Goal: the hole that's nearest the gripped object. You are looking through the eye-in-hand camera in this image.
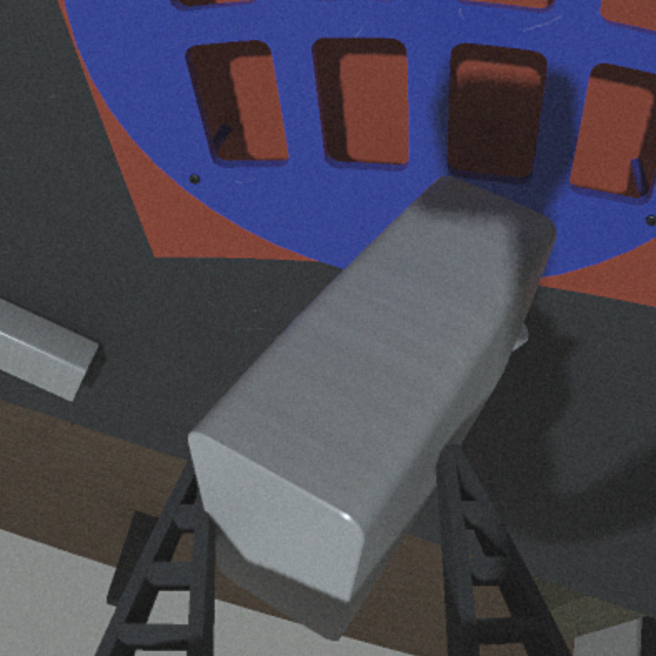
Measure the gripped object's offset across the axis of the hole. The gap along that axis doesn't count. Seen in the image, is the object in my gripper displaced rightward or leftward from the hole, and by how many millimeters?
Leftward, 3.8 mm
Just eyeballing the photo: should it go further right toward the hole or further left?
It should go further right.
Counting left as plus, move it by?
-3.8 mm
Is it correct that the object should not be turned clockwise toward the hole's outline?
Yes
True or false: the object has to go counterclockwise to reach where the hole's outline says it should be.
True.
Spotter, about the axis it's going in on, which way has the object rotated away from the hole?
Clockwise
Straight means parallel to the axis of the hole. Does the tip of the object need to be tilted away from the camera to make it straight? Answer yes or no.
no
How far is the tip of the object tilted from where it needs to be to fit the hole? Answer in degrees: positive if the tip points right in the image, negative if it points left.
+19°
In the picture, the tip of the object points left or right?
right
